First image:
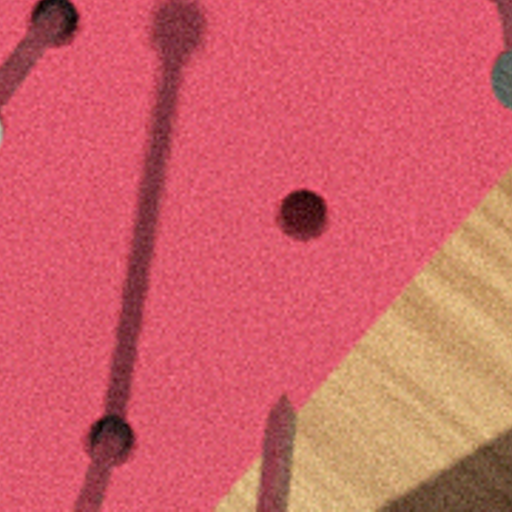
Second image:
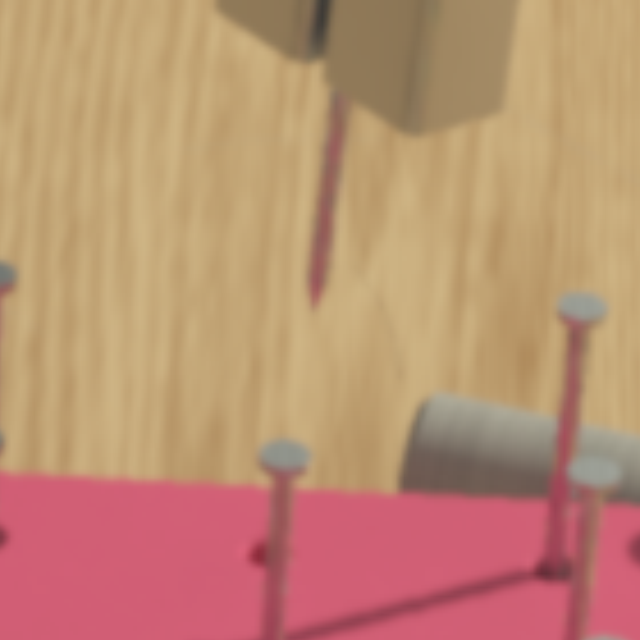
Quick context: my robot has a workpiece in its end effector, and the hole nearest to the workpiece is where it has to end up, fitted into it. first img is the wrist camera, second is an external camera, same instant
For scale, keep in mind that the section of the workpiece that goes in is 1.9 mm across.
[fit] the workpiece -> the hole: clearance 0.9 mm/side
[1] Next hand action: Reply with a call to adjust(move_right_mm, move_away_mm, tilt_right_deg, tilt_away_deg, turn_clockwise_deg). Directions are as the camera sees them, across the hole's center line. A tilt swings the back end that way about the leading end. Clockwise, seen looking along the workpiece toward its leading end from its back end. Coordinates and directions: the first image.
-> adjust(-0.8, -3.2, -1, -4, 0)
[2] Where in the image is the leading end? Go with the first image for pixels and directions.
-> (284,393)
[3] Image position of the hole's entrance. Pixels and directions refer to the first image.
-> (303,213)
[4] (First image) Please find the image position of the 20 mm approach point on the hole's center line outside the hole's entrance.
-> (283,325)
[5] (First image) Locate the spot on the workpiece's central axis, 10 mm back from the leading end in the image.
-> (274,484)
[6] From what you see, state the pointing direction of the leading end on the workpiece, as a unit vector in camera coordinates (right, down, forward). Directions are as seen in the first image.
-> [0.00, -0.23, 0.97]
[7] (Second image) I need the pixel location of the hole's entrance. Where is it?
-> (267,552)
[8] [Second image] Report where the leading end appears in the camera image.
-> (313,309)
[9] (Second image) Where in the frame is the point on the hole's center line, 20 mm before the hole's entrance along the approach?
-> (282,354)
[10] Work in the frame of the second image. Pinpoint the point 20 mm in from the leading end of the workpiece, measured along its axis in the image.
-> (341,95)
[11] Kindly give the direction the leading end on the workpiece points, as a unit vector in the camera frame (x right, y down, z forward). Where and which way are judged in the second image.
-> [-0.09, 0.85, 0.53]
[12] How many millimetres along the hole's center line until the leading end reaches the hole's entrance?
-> 23.1 mm
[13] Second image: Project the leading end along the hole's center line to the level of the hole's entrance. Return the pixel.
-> (295,538)
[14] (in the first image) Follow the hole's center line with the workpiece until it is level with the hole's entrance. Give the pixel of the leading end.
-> (306,253)
